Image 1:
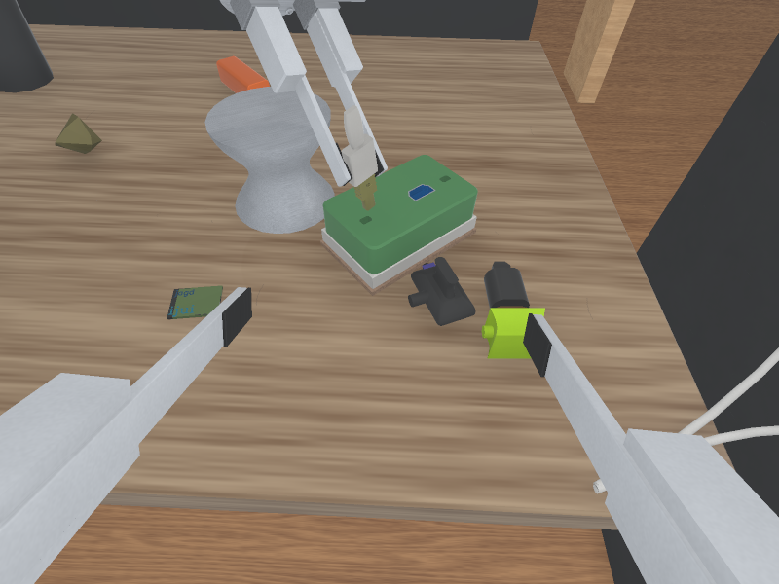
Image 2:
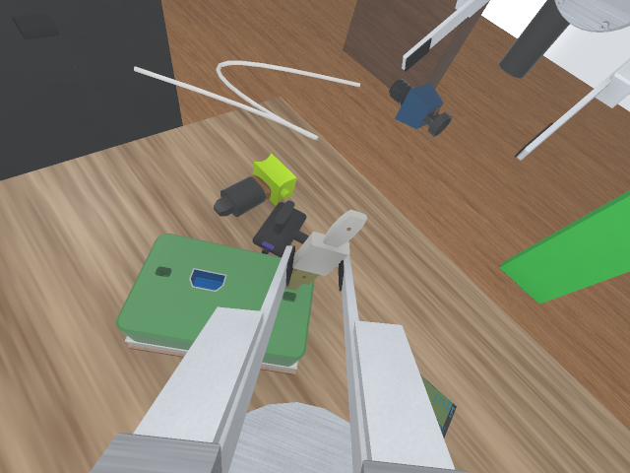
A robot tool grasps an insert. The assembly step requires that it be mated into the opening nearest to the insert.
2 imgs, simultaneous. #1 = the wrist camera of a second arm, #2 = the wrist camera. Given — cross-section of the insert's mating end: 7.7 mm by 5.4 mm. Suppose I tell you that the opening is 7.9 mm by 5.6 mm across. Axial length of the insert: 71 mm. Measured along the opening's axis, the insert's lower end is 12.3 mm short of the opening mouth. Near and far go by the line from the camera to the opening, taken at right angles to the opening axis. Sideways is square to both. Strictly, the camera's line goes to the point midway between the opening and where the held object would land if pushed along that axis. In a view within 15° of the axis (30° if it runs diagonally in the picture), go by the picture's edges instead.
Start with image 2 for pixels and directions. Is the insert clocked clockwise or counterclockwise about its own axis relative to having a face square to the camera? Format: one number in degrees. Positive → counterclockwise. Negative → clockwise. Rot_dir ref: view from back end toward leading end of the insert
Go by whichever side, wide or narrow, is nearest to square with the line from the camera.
+35
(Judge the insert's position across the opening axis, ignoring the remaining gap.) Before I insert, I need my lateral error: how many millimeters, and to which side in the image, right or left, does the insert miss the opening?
2 mm, left
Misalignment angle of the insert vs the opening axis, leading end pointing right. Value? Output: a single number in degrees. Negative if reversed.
-10
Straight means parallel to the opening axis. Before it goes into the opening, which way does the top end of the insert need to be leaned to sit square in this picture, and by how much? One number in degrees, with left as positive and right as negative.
10°
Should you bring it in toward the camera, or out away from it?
In toward the camera
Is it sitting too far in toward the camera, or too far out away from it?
Too far out away from it
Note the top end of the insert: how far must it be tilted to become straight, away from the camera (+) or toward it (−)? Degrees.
-5°
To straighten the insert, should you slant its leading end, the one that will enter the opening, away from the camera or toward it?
away
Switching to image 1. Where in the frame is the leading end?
(369, 206)
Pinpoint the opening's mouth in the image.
(365, 220)
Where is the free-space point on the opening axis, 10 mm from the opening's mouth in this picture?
(365, 208)
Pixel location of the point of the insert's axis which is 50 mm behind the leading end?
(357, 143)
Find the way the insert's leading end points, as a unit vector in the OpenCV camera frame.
[0.10, 0.52, 0.85]
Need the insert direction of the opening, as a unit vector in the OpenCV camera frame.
[-0.02, 0.65, 0.76]
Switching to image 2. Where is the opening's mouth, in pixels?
(289, 296)
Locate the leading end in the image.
(291, 285)
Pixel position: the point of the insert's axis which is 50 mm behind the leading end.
(332, 242)
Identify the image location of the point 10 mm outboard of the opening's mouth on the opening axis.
(292, 290)
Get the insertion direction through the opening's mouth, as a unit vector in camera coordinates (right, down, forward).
[-0.23, 0.51, 0.83]
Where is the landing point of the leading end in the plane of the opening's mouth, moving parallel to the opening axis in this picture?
(287, 293)
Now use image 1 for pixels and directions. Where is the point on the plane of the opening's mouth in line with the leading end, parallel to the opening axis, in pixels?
(369, 220)
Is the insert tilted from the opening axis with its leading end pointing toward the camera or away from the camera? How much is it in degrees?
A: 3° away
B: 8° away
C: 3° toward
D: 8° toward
B
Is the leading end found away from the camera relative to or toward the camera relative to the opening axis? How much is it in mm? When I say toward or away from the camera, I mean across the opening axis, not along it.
toward, 1 mm
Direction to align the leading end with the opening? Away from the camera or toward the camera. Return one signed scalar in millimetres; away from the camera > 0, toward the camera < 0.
+1
